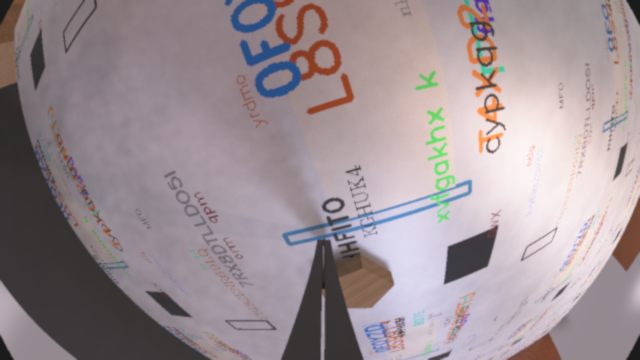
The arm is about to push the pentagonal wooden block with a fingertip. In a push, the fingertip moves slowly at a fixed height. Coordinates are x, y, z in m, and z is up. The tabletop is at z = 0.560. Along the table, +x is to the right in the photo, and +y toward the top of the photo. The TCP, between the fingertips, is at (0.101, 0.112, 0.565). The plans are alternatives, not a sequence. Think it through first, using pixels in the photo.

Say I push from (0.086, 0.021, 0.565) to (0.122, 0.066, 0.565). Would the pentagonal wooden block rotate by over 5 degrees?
Center of mass: (354, 286)
Path: (305, 315) to (351, 288)
Looking along the push, its line passes 0.001 m right of the center of mass.
That leaves almost no lever to turn it.
Answer: No

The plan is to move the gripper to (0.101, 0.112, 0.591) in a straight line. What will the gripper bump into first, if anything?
Path of the gripper's tip: (323, 243) to (323, 278)
Height above the table: 0.005 m to 0.031 m
Nothing is in the way.
Answer: Nothing

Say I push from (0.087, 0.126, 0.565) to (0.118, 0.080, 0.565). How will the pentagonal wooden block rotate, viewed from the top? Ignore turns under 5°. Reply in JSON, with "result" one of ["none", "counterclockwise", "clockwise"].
Center of mass: (354, 286)
Path: (298, 225) to (347, 277)
The line of the push goes through the center of mass.
That leaves almost no lever to turn it.
Answer: {"result": "none"}

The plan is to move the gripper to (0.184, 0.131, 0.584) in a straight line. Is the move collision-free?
Path of the gripper's tip: (323, 243) to (473, 234)
Height above the table: 0.005 m to 0.024 m
Nothing is in the way.
Answer: Yes.

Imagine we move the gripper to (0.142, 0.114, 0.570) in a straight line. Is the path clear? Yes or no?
Path of the gripper's tip: (323, 243) to (392, 246)
Height above the table: 0.005 m to 0.010 m
Nothing is in the way.
Answer: Yes
